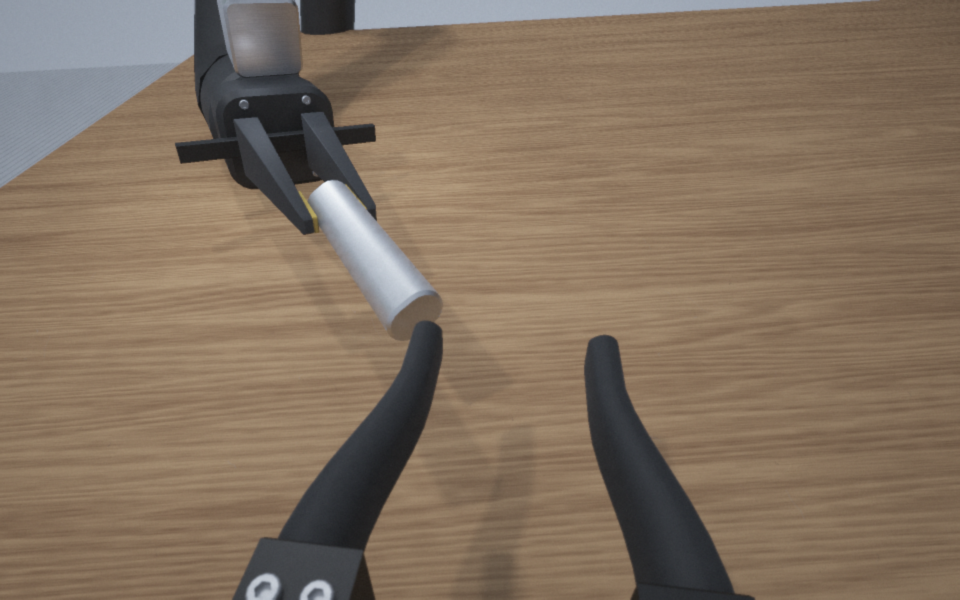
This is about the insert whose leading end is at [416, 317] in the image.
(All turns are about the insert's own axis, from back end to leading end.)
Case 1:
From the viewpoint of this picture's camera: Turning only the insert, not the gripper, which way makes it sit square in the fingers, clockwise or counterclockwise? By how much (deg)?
32° clockwise

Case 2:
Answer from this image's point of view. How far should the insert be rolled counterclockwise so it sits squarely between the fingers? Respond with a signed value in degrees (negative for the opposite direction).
-32
